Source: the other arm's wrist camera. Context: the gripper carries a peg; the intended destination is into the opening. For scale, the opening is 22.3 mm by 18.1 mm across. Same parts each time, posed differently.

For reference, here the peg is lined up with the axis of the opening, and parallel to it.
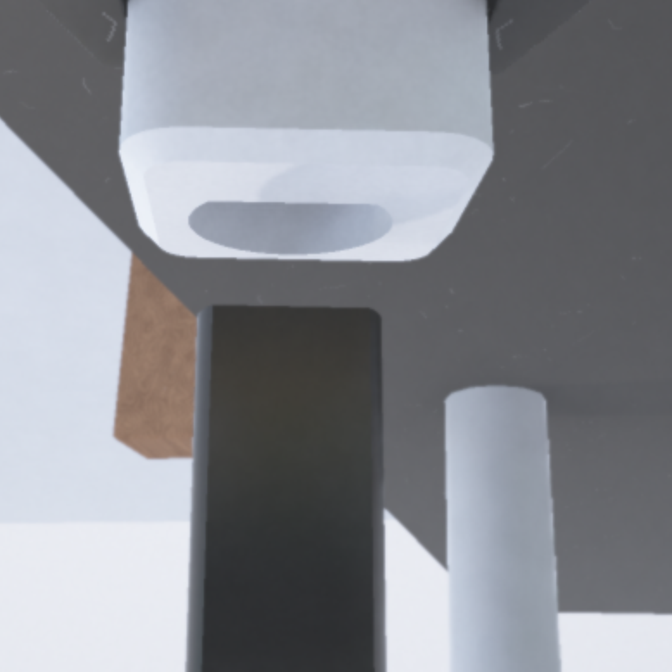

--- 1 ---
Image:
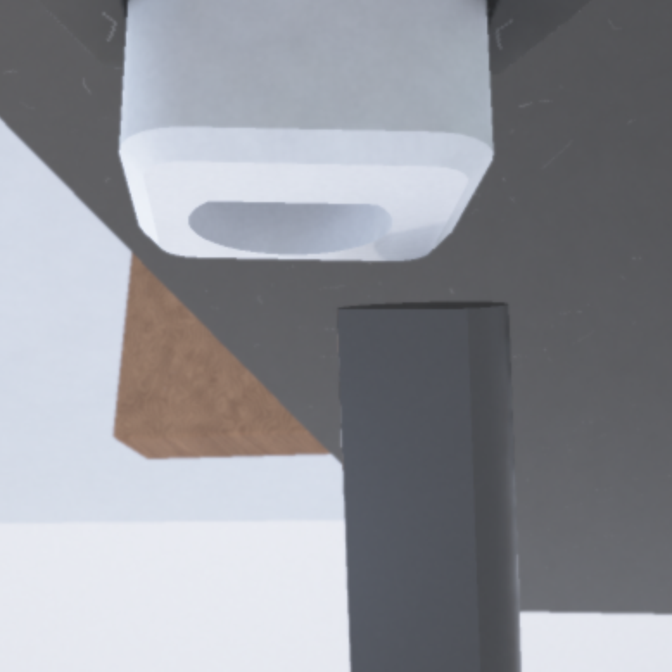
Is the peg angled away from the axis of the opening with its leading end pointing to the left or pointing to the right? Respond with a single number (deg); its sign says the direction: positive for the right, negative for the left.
-2
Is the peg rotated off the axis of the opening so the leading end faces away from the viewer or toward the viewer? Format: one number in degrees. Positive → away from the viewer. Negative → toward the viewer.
-17
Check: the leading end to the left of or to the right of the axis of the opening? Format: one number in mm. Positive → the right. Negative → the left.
+15
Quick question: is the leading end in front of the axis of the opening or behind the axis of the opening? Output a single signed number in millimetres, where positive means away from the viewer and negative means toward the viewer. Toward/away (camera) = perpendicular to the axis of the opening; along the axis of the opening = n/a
+11
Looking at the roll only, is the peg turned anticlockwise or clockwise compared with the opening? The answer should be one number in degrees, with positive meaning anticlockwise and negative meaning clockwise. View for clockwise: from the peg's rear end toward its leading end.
+35
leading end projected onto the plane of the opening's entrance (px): (420, 252)
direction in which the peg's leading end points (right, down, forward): [-0.04, -1.00, 0.00]

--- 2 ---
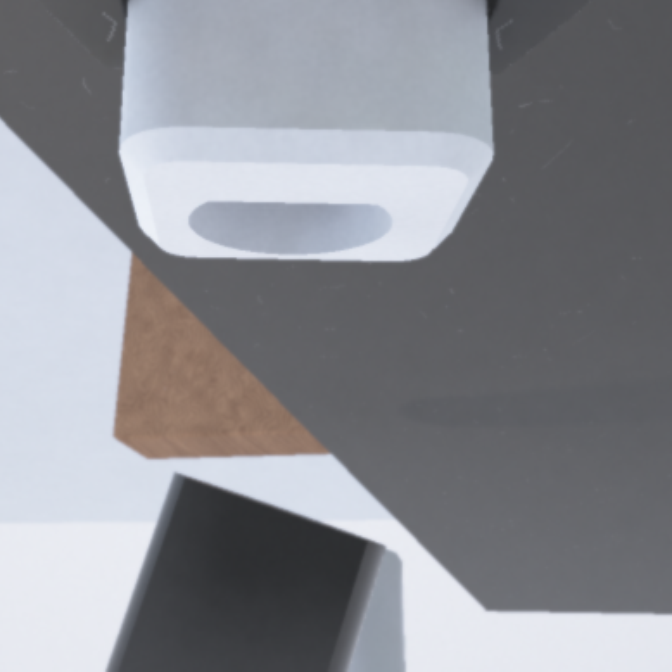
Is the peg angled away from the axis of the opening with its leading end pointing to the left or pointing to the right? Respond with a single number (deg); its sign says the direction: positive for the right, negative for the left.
+18
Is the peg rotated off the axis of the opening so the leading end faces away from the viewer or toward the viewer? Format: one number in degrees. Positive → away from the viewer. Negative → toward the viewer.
-5
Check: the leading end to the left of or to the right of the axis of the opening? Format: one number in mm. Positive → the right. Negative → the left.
-1
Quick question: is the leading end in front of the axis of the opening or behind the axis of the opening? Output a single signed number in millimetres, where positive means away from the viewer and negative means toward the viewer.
-16
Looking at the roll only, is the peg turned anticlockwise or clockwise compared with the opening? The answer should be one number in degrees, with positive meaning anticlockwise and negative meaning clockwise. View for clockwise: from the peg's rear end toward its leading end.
+5
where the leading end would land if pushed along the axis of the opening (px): (283, 171)
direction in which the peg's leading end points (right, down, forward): [0.32, -0.93, 0.18]

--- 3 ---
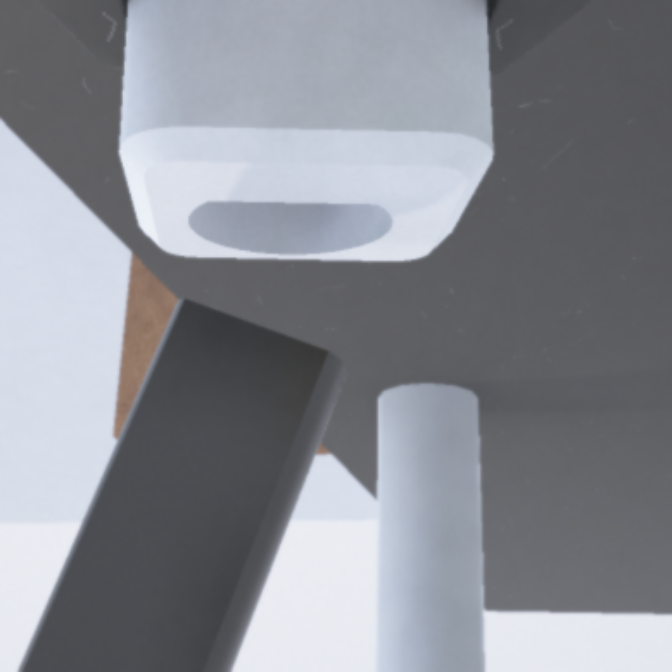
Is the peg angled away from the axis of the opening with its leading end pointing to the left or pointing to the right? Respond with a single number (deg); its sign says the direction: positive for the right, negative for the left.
+21
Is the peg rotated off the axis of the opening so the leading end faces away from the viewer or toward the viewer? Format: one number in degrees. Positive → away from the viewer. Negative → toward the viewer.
-1
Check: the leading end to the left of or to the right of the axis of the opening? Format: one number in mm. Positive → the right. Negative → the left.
-3
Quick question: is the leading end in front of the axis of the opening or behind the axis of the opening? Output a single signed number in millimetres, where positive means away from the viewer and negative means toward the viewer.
+1
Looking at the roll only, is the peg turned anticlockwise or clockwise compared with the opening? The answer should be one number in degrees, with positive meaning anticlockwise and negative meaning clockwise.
+8
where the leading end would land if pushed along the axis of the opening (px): (263, 226)
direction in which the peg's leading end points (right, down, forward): [0.38, -0.89, 0.25]

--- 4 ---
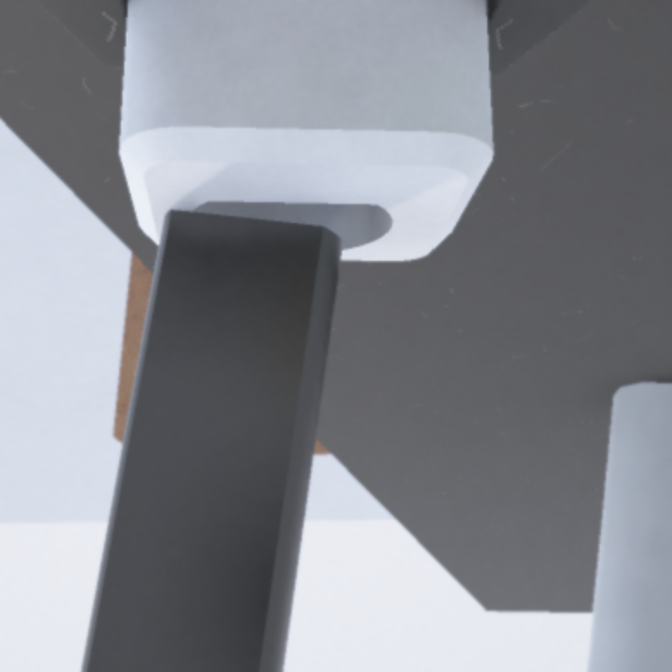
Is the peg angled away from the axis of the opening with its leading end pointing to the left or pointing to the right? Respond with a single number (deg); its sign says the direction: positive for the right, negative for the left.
+8
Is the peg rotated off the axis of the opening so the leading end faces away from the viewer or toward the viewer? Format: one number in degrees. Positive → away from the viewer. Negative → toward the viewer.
-2
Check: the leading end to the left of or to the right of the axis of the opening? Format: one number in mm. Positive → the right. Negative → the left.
-4
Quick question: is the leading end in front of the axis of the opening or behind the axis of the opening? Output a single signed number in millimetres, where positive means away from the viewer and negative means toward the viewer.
-1
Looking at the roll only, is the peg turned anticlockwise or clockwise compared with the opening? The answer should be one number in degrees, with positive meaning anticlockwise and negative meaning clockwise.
+7
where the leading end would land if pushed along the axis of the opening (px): (253, 220)
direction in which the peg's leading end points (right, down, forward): [0.16, -0.95, 0.26]

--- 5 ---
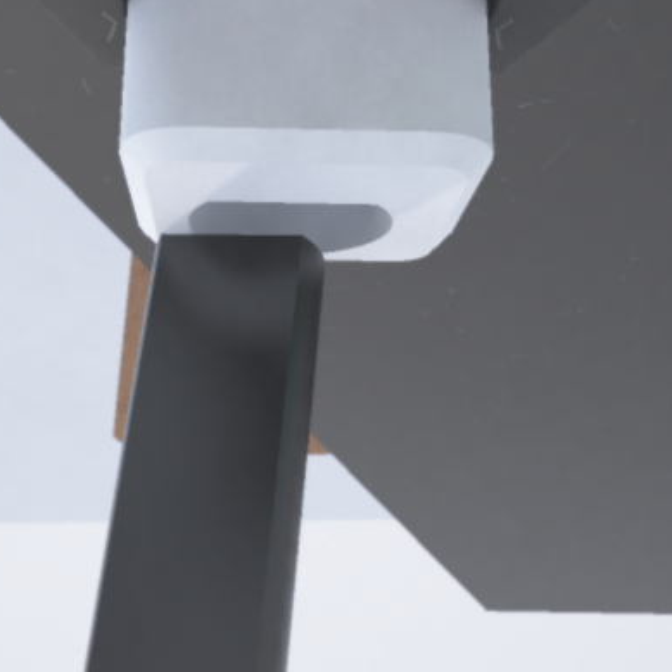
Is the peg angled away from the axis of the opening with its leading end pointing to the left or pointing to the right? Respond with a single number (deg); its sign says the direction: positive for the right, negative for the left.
+5
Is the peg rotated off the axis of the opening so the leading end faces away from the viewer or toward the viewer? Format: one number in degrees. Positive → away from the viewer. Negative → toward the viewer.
+10
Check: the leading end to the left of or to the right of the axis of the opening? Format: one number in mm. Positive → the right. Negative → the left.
-5
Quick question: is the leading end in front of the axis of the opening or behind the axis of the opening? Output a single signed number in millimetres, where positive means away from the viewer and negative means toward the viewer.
+7
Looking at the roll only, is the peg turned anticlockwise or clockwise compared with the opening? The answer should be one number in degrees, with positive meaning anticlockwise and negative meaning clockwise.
+12
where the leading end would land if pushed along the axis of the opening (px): (240, 244)
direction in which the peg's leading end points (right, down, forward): [0.12, -0.89, 0.45]

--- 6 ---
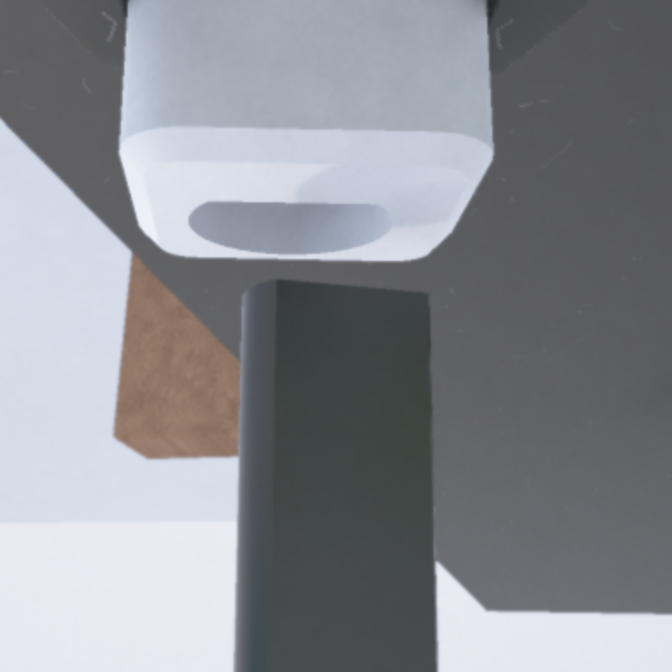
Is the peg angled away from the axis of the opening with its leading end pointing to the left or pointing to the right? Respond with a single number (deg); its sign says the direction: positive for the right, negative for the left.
0
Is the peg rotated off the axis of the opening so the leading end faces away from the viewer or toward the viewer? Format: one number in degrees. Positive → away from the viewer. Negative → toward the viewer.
0
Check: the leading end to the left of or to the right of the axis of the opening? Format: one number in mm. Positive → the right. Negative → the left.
+5
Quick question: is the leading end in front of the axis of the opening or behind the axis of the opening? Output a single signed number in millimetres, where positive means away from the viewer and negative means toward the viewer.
-2
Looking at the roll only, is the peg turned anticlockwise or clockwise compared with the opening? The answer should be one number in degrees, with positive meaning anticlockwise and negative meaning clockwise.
-14
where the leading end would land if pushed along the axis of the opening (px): (335, 219)
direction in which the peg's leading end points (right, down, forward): [0.02, -0.96, 0.29]

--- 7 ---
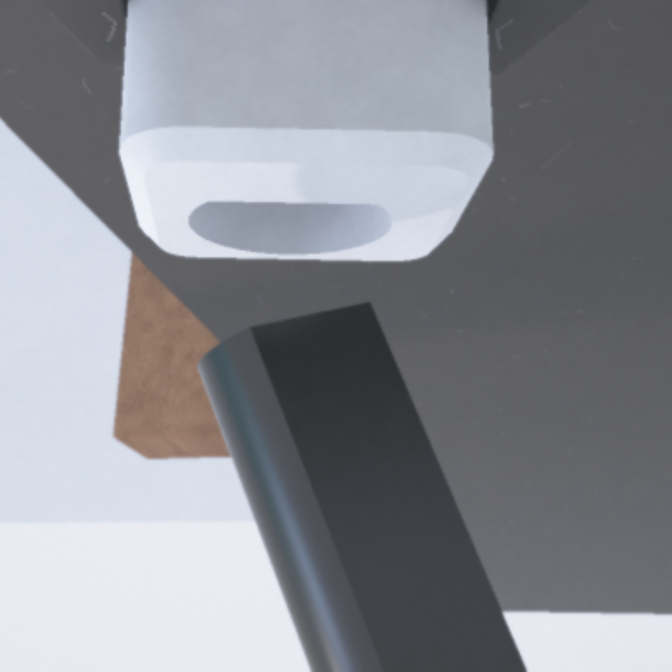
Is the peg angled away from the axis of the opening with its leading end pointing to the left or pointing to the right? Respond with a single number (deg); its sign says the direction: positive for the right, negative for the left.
-22
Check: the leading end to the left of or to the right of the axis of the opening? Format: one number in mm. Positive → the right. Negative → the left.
0
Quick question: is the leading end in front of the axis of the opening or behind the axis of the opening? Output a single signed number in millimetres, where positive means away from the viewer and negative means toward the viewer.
0
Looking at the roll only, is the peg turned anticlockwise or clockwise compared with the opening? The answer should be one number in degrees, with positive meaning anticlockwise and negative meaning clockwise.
-31
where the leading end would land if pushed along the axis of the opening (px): (285, 223)
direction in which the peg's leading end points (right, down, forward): [-0.35, -0.89, 0.28]
